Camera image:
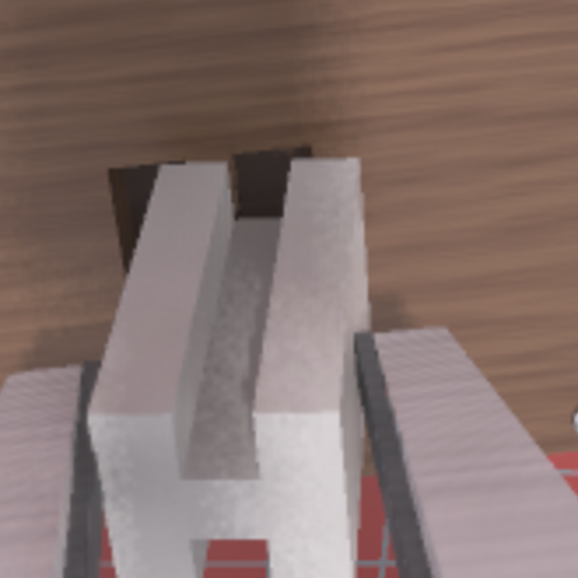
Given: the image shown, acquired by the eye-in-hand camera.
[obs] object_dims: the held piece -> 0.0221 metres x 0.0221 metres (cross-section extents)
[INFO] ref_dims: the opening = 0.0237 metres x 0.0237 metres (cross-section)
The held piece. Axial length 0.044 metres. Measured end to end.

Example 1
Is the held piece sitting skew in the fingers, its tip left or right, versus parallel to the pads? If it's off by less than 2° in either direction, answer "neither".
Right
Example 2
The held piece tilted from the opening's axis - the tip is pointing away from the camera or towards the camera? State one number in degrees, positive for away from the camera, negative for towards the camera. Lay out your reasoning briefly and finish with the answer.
If it were straight, the held piece would be seen about 30° from end-on
It's seen about 33° from end-on
Its back end leans 33 - 30 = 3° away from the camera, so its tip points towards the camera
Final answer: -3
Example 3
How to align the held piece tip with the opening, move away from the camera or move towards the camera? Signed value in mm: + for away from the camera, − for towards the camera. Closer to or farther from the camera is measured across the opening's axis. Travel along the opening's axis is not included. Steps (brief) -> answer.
Tip at [268, 245], opening at [220, 245]
Gap along the axis ≈ 6.9 mm
Pushed straight in, it lands at [264, 216]
Its miss has a component of 24.4 px towards the camera
Scale that way ≈ 7.37 px/mm
Offset = 24.4 / 7.37 = 3.3 mm
Final answer: 3.3
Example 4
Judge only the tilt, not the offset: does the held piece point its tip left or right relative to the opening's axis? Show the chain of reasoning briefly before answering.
Tip at [268, 245]
30 mm back along its center line: [240, 410]
If it were straight, that would be at [288, 398]
The difference has a component of 48.6 px left
At about 10.27 px/mm, that's 48.6 / 10.27 = 4.7 mm
Its back end leans asin(4.7 / 30) = 9° that way, so its tip points right
Final answer: Right
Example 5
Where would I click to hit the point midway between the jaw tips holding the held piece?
[230, 370]
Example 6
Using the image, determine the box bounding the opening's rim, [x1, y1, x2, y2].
[110, 147, 326, 338]
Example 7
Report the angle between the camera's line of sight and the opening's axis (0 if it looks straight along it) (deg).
30°
